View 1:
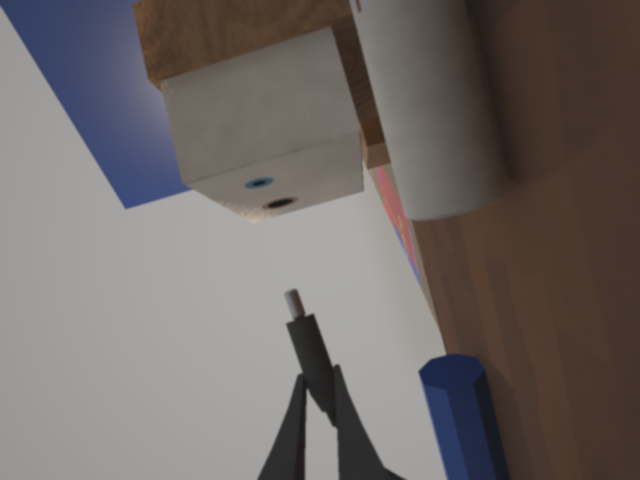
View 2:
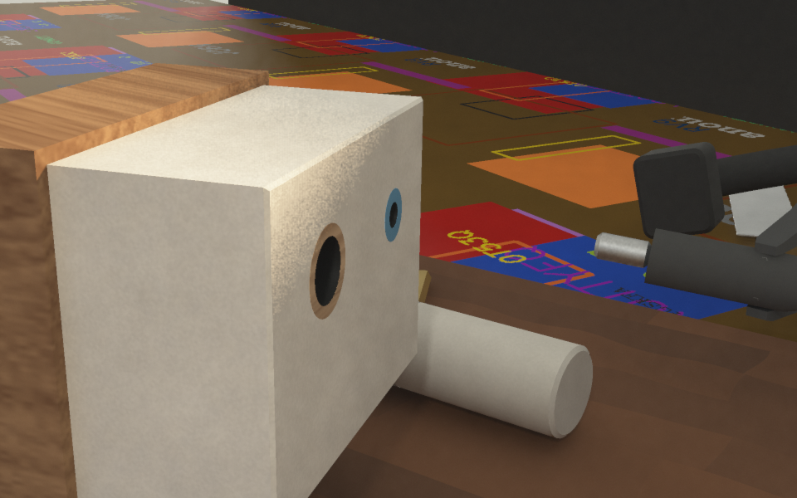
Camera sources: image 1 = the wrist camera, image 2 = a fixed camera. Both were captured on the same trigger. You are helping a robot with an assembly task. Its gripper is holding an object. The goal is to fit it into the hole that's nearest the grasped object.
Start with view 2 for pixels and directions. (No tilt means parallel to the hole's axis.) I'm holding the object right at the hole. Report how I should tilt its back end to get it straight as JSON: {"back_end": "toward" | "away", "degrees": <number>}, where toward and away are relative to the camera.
{"back_end": "toward", "degrees": 2}
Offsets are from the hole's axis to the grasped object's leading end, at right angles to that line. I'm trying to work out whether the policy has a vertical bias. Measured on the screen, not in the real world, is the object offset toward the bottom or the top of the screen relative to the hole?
Bottom
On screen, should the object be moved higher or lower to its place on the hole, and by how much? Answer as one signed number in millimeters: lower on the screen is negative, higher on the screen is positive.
+1.5 mm
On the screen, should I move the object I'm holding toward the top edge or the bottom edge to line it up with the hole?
top
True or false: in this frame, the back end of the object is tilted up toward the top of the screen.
False
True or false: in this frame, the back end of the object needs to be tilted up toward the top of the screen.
True
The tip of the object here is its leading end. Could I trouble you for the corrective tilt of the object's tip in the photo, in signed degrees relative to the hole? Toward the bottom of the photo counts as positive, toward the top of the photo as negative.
+5°
